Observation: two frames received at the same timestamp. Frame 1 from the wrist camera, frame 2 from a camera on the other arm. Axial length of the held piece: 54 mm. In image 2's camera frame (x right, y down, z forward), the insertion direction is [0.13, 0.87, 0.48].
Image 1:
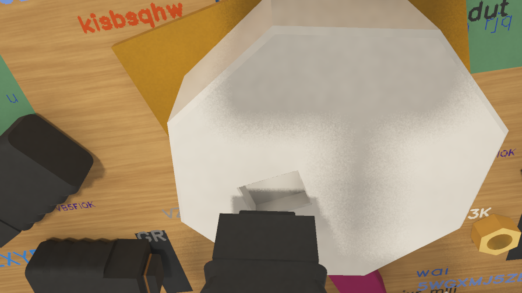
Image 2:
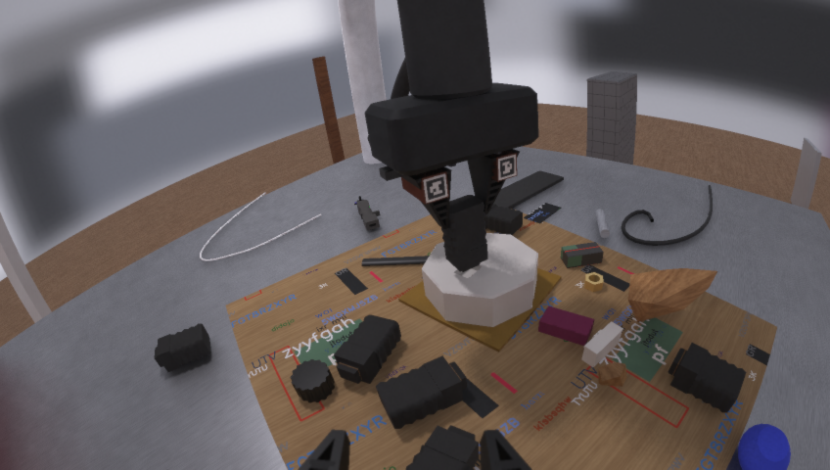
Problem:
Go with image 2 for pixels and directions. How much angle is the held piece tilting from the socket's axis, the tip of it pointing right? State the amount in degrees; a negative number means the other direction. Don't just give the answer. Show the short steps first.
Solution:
Tip at (467, 265)
50 mm back along its center line: (461, 208)
If it were straight, that would be at (463, 207)
The difference has a component of 1.7 px left
At about 1.41 px/mm, that's 1.7 / 1.41 = 1.2 mm
Its rear end leans asin(1.2 / 50) = 1° that way, so its tip points right
So: 1

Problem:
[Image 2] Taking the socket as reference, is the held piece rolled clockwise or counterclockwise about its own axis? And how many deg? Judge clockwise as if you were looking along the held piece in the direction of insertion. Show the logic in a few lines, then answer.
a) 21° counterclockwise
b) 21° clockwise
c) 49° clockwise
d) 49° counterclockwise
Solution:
Across its tip, its midline runs from (459, 268) to (475, 261)
Matched to the socket, that would run from (461, 270) to (473, 260)
So it's rolled about 21° clockwise
So: b

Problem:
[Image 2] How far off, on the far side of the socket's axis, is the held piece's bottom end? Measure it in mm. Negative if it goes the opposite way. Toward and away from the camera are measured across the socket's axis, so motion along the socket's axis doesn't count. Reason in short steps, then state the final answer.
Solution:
Image 2: tip at (467, 265), socket at (467, 269)
Image 1: tip at (267, 223), socket at (275, 196)
Let g be the gap along the axis, d the offset away from image 2's camera, and s the offset to the right in image 2
s ≈ -0.1 mm
In image 2 it looks 3.3 mm out along the axis: 0.82 g + 0.58 d = 3.3
In image 1 it looks 7.9 mm out along the axis: 0.69 g - 0.6 d + 0.39 s = 7.9
Solving: g = 7.4 mm, d = -4.7 mm
So: -4.7

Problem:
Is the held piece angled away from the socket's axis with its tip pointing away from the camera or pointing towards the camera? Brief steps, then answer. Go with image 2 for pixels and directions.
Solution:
Tip at (467, 265)
50 mm back along its center line: (461, 208)
If it were straight, that would be at (463, 207)
The difference has a component of 1.0 px towards the camera
At about 0.61 px/mm, that's 1.0 / 0.61 = 1.6 mm
Its rear end leans asin(1.6 / 50) = 2° that way, so its tip points away from the camera
So: Away
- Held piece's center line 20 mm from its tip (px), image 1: (265, 284)
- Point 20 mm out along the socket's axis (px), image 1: (277, 249)
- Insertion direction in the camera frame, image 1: [0.00, -0.59, 0.81]
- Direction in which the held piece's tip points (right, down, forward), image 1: [0.04, -0.61, 0.79]
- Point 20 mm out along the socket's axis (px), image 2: (466, 248)
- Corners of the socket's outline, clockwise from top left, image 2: (454, 272), (467, 261), (481, 266), (468, 278)
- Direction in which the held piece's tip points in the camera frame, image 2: [0.16, 0.85, 0.51]
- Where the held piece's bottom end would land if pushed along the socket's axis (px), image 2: (468, 272)
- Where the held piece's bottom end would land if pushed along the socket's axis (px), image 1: (266, 205)
